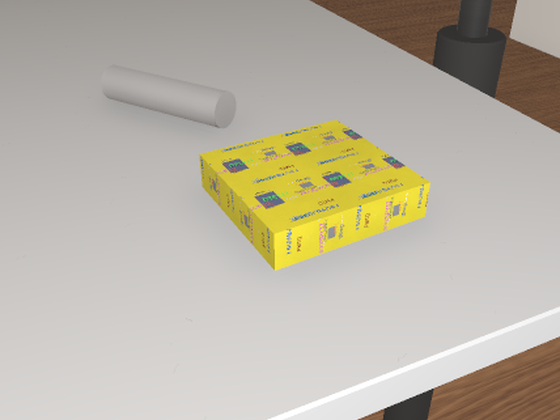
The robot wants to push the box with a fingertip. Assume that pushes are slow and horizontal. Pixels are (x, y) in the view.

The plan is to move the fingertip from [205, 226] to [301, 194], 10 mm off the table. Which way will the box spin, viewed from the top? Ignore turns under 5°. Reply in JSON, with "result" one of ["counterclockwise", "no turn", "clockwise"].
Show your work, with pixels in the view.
In the view, it goes mostly right.
The center of mass is at [309, 184]. Projected to the push's height, it's at [309, 190].
The push's line passes through the center of mass.
Pushing right, through the center of mass, slides it with almost no turn.
Answer: {"result": "no turn"}
